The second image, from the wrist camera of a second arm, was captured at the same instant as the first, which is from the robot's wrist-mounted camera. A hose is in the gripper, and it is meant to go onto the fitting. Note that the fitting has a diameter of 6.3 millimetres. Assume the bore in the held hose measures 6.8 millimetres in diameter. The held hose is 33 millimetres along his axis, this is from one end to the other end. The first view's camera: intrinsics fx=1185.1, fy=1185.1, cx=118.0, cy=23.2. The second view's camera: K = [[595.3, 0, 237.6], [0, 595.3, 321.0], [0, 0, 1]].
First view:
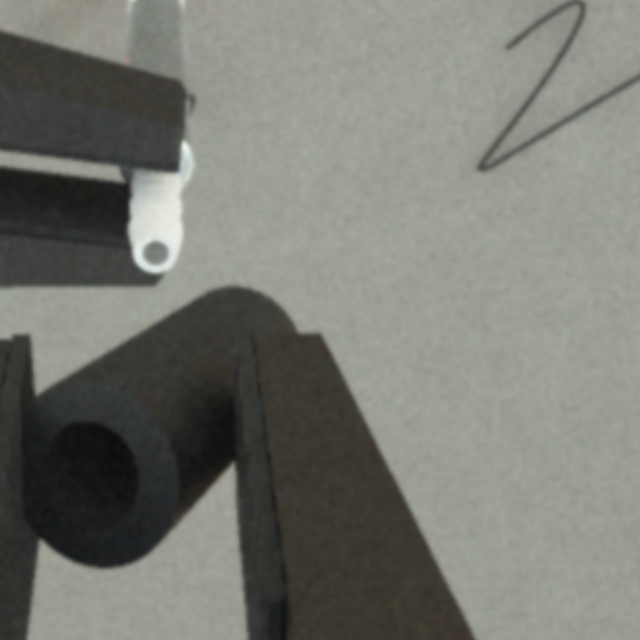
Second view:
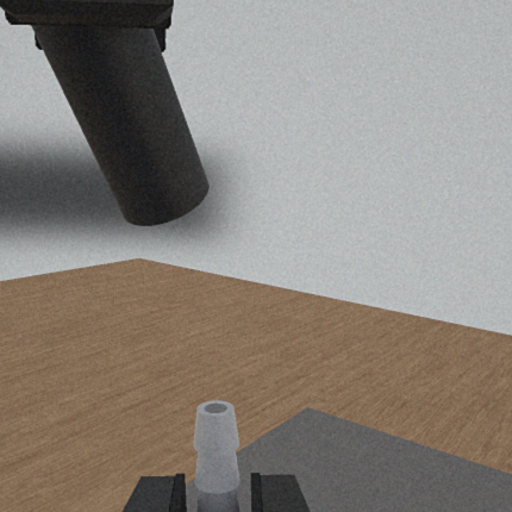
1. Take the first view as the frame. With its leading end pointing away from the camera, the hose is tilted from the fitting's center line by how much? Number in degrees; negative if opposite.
21
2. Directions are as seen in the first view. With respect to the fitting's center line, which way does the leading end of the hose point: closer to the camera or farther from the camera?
farther
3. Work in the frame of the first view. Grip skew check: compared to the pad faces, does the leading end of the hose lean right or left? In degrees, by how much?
20 degrees right
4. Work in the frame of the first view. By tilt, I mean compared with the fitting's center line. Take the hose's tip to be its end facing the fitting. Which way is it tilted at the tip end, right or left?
right
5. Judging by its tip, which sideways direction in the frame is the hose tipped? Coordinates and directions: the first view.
Right
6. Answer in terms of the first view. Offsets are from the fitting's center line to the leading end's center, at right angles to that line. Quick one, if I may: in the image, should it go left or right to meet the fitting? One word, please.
left
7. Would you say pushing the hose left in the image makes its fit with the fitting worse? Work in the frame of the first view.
No
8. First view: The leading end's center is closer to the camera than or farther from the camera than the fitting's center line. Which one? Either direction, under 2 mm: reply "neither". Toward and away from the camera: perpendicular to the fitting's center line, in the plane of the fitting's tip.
closer
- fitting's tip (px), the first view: [155, 253]
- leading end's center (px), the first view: [239, 352]
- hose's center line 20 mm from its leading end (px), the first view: [160, 416]
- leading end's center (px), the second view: [166, 200]
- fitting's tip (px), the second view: [215, 408]
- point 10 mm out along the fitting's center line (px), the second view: [213, 337]
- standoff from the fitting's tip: 27 mm
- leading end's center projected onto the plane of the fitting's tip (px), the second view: [175, 388]
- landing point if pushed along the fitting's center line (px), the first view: [223, 212]
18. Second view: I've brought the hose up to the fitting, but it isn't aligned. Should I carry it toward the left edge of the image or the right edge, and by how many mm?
The right edge, 5 mm
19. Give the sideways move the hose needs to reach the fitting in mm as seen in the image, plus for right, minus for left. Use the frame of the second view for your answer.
+5 mm
